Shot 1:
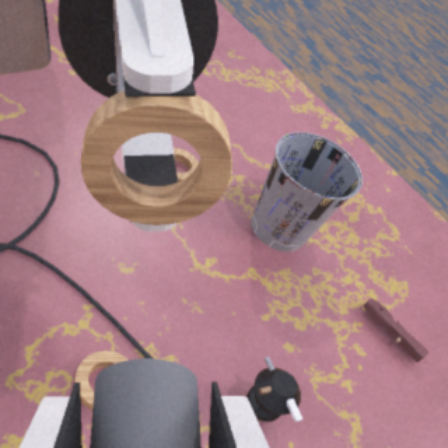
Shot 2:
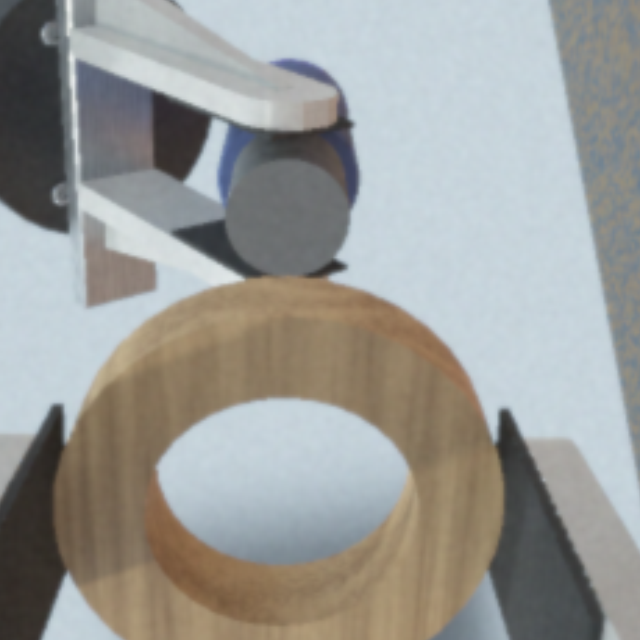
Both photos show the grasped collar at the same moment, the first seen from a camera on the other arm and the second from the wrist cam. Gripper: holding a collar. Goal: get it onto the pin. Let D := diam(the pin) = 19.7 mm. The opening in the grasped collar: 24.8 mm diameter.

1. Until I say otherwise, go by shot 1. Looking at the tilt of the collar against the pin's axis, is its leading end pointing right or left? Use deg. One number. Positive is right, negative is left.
-0.1

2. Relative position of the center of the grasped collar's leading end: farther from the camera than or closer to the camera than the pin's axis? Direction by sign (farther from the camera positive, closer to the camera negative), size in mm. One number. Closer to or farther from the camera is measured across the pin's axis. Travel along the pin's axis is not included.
0.2

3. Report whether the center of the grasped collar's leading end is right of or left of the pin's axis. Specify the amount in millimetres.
2.3 mm right

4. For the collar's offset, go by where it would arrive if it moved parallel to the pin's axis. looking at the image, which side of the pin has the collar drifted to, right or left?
right

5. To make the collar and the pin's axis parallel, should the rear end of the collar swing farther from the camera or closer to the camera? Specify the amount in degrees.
0.2° farther

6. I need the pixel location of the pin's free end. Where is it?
(146, 384)

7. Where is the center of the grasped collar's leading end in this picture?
(157, 172)

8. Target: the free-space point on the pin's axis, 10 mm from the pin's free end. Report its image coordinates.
(146, 339)

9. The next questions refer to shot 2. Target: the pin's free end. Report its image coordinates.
(288, 219)

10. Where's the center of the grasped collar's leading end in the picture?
(284, 463)

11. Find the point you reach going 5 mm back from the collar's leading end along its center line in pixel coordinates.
(283, 493)

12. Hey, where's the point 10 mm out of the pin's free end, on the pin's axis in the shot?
(287, 243)

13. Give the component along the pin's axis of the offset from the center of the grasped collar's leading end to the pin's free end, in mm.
62.8

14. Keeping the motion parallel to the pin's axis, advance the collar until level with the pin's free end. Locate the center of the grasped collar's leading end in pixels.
(288, 233)

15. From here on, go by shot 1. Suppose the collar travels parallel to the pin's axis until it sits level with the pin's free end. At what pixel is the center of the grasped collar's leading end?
(158, 384)
